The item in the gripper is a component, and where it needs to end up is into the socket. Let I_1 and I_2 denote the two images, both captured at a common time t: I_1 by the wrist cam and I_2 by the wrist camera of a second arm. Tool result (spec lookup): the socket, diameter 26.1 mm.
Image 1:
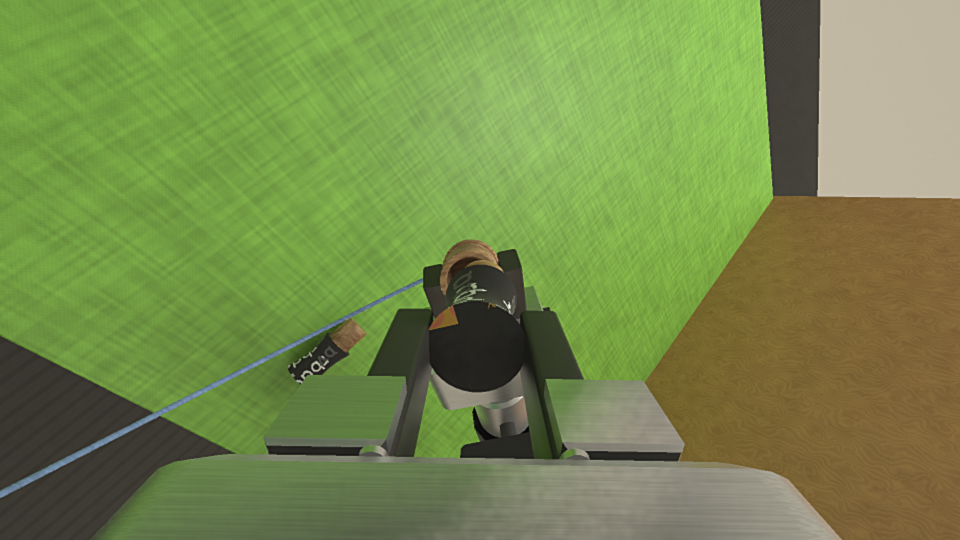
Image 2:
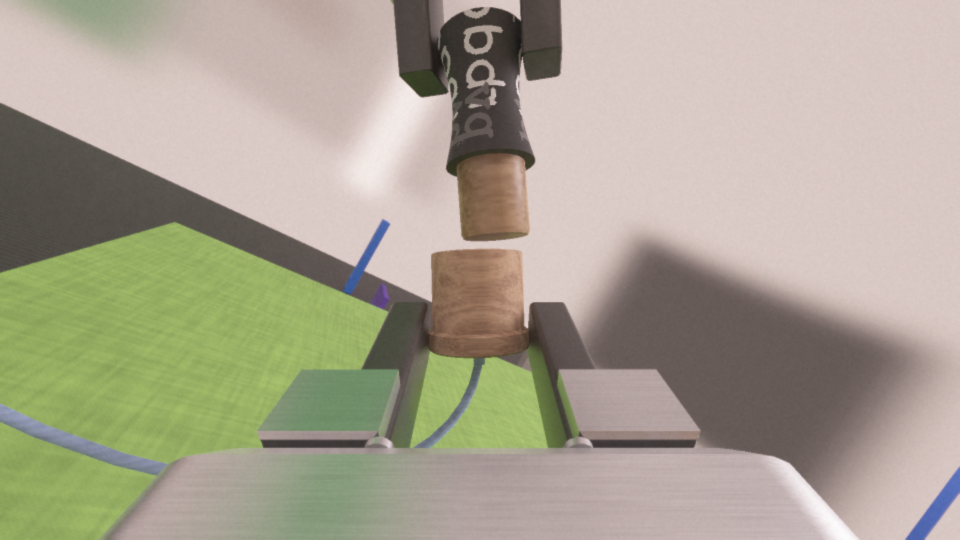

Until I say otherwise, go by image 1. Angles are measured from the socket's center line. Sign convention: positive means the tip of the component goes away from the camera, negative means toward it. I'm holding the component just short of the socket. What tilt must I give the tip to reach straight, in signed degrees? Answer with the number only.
2
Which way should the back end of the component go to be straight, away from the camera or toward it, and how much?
Toward the camera, 2 degrees.
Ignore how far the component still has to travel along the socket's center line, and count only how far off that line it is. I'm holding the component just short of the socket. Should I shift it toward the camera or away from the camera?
I should shift it away from the camera.
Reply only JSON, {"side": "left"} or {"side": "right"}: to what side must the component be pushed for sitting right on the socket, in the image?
{"side": "left"}
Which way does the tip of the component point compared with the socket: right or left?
Right
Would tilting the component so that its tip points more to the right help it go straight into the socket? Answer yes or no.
no
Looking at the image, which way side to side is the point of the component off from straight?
Right
